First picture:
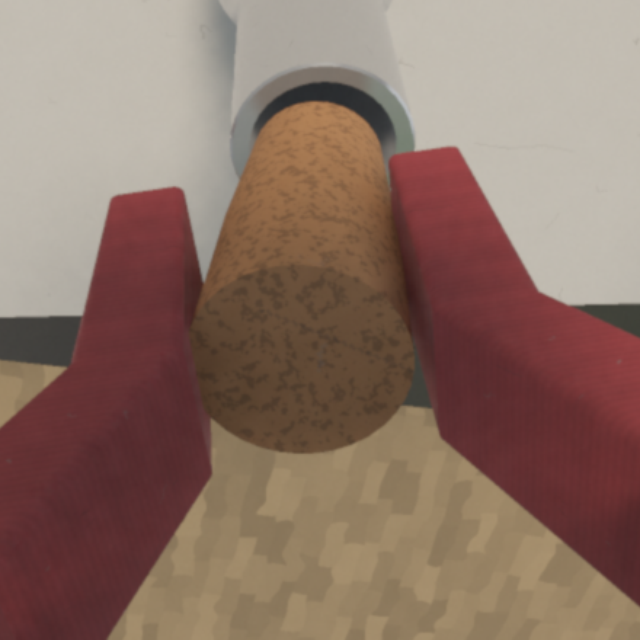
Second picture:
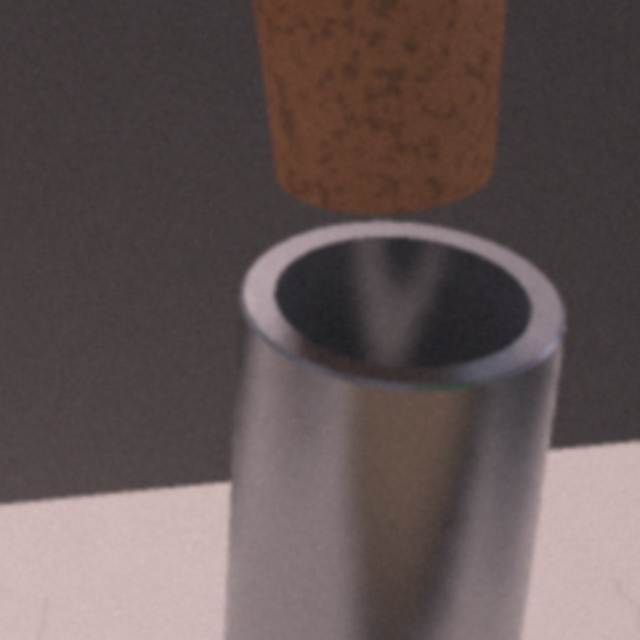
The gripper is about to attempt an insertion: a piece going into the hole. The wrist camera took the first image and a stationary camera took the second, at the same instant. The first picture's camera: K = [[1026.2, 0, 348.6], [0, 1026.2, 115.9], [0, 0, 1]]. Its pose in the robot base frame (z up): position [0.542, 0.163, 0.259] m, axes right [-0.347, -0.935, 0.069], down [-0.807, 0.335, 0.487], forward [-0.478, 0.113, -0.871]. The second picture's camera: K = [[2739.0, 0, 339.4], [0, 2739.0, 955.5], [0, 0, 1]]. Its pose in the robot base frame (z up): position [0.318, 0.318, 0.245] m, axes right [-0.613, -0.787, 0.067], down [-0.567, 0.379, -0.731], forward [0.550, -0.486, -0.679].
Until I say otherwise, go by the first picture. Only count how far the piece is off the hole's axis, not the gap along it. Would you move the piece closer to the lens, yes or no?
No

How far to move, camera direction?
3.7 mm away from the camera.

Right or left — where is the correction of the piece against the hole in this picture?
Right

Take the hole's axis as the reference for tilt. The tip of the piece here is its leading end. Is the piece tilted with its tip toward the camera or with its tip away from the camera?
It's tilted 6° with its tip away from the camera.

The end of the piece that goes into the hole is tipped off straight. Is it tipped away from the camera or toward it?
away

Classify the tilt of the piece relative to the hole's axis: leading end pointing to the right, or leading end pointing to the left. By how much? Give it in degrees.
4 degrees right

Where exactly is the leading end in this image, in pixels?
(317, 161)

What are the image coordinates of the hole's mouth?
(323, 147)

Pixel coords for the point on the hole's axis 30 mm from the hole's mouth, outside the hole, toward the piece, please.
(335, 276)

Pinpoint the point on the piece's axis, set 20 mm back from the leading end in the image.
(310, 237)

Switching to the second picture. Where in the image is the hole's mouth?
(403, 299)

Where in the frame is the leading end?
(385, 168)

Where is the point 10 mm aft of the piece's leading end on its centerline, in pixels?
(381, 45)

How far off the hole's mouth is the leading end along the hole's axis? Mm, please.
9.9 mm

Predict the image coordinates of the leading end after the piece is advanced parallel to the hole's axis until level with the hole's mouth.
(375, 279)

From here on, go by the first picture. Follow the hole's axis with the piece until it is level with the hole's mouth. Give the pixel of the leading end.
(314, 125)

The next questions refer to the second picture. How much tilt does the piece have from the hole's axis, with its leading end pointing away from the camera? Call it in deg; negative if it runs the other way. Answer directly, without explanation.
-4
